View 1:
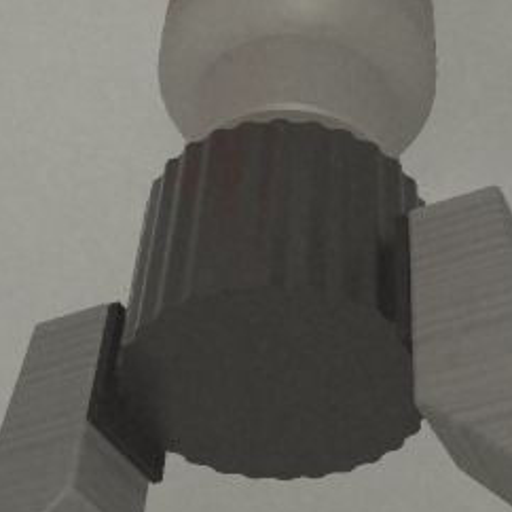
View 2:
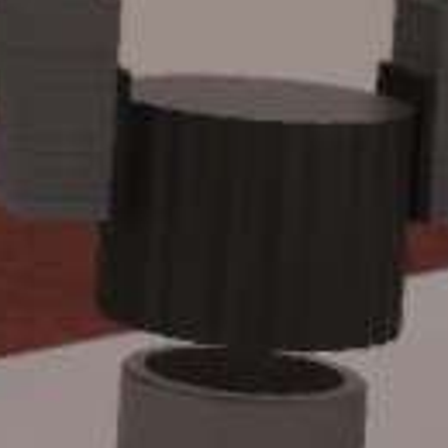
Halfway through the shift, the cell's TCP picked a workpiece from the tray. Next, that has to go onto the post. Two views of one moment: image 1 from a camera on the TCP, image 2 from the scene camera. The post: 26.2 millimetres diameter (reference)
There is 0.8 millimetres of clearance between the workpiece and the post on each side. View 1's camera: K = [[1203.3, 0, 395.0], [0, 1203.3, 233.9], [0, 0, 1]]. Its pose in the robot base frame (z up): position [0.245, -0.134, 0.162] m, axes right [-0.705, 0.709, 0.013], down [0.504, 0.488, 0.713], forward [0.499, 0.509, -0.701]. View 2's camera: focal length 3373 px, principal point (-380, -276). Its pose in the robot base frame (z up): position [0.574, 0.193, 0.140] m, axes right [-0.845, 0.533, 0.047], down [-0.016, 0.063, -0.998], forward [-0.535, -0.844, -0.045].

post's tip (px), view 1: (290, 191)
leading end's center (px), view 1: (287, 226)
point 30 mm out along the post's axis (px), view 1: (275, 394)
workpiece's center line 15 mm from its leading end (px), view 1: (281, 325)
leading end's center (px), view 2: (246, 317)
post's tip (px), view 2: (243, 370)
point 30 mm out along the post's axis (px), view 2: (259, 93)
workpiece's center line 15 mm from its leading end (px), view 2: (255, 178)
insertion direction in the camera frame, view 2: [-0.05, 1.00, 0.04]
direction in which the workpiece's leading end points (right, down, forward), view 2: [-0.05, 1.00, 0.04]
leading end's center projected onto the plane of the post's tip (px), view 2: (243, 371)
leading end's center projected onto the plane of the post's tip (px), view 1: (290, 192)
